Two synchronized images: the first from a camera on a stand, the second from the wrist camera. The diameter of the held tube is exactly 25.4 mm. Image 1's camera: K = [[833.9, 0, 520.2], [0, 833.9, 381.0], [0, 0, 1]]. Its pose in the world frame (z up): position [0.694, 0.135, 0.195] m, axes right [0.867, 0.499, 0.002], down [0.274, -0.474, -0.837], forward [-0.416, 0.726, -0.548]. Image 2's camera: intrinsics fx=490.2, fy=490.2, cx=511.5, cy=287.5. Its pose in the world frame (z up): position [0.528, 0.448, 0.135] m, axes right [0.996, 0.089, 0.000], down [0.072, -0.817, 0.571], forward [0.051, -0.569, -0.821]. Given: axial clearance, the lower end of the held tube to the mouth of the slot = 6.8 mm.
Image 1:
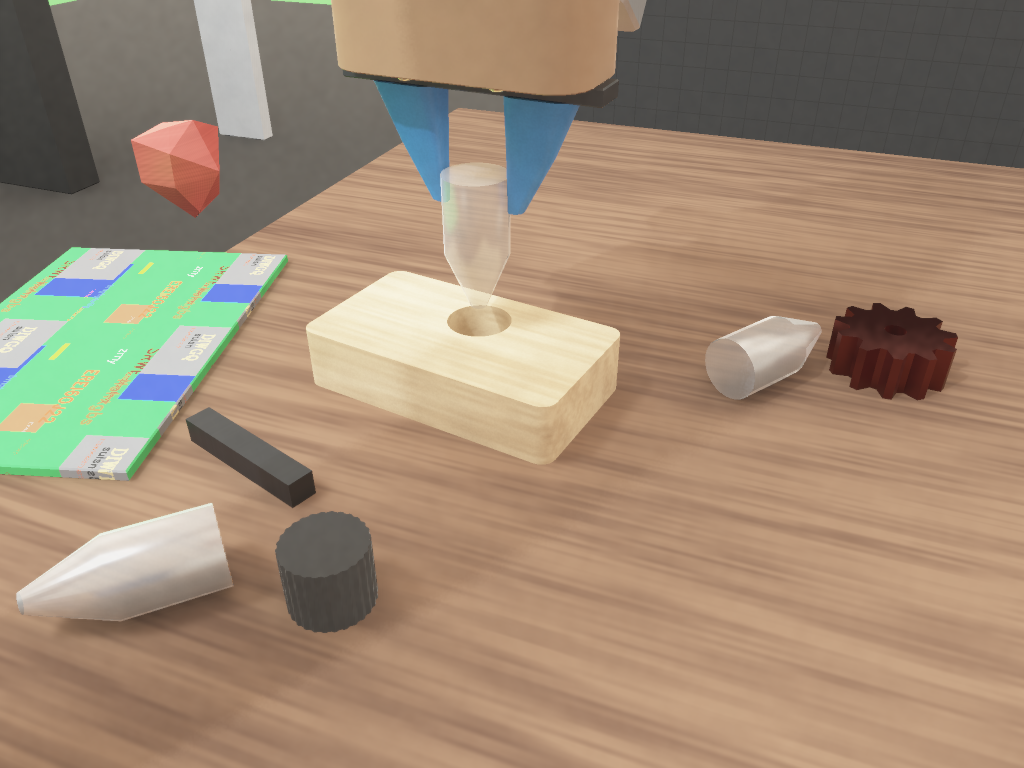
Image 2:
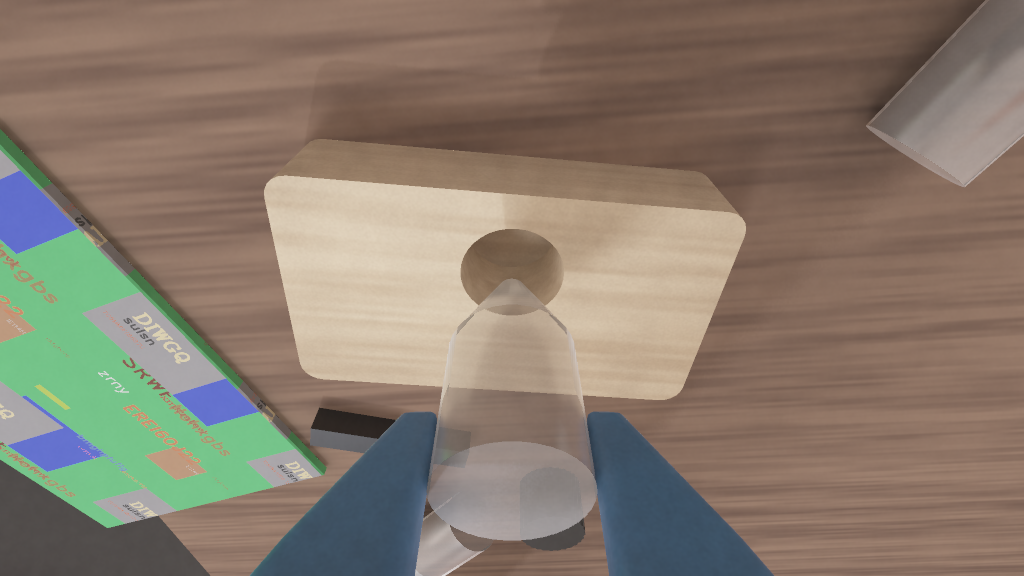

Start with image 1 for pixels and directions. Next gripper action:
It's lined up and straight, so push it straight in.
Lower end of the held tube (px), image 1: (478, 305)
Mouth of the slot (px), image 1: (479, 320)
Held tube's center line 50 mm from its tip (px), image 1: (475, 183)
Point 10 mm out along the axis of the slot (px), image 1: (478, 298)
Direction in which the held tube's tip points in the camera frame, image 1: [0.00, 0.84, 0.55]
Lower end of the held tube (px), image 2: (511, 289)
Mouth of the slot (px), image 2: (512, 274)
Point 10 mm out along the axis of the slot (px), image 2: (512, 298)
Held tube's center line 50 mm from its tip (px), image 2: (512, 474)
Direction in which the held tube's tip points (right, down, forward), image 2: [0.00, -0.57, 0.82]
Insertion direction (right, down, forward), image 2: [0.00, -0.57, 0.82]
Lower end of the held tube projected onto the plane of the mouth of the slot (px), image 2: (511, 274)
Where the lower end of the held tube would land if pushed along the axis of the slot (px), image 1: (479, 320)
